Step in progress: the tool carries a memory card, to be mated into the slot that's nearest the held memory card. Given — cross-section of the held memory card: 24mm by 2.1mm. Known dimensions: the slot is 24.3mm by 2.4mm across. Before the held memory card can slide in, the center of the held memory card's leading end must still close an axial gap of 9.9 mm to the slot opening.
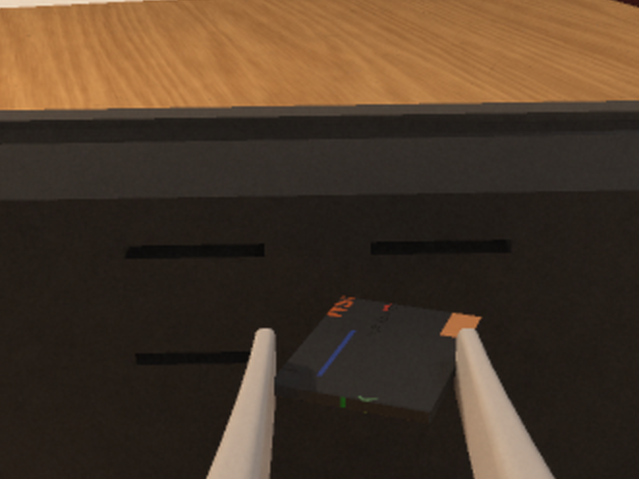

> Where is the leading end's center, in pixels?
(410, 311)

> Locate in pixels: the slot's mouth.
(441, 247)

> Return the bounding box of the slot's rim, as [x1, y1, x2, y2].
[370, 239, 512, 255]

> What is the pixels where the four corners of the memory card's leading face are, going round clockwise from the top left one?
(342, 295), (481, 316), (480, 328), (342, 307)

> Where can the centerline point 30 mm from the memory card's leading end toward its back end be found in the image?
(352, 396)

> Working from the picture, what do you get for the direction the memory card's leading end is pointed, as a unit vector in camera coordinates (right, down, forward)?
[0.33, -0.47, 0.82]

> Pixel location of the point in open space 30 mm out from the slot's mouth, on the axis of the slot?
(462, 322)

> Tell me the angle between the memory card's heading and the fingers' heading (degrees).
20°

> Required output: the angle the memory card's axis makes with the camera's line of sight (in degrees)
29°

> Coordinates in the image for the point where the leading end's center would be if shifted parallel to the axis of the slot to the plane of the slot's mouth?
(406, 288)

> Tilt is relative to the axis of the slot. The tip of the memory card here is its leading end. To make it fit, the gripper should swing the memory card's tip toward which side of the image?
Left

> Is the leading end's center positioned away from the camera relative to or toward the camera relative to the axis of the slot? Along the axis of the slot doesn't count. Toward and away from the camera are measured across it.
Away

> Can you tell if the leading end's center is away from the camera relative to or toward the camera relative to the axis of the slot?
Away

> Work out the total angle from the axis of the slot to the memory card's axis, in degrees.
20°
